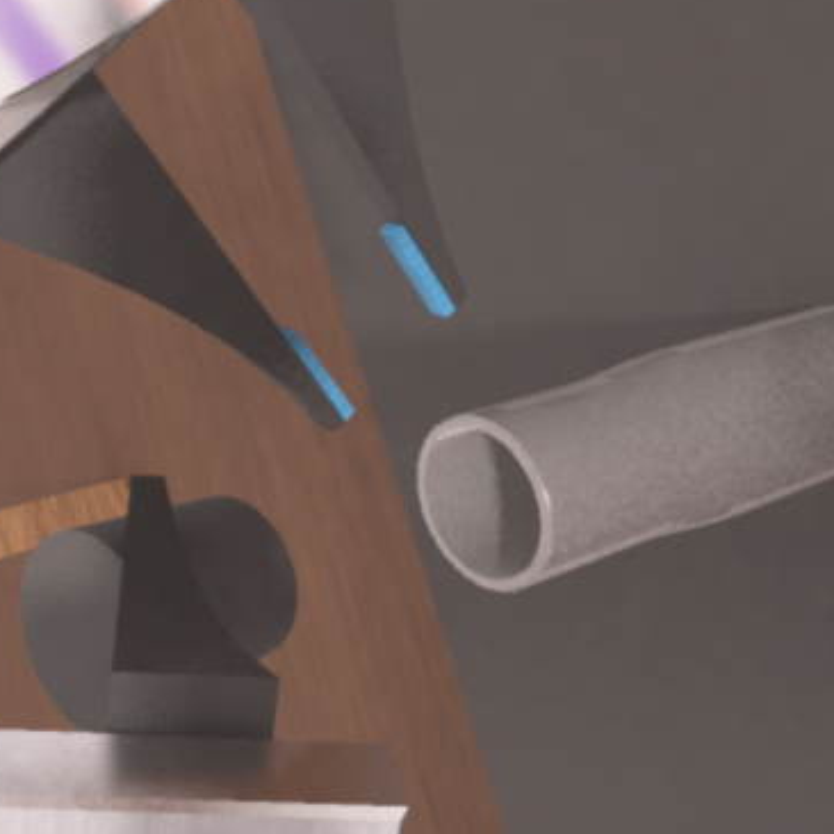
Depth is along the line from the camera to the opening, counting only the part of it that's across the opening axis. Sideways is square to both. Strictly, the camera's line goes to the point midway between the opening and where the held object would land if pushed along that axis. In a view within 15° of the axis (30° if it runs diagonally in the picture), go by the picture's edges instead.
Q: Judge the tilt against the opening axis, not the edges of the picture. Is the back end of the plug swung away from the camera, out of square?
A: No
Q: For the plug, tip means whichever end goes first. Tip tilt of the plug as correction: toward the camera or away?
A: As correction, the tip should be tilted 15.7° toward the camera.
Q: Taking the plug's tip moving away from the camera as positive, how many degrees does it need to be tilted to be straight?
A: -15.7°
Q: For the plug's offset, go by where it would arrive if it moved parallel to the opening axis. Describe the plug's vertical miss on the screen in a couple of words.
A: Too far up
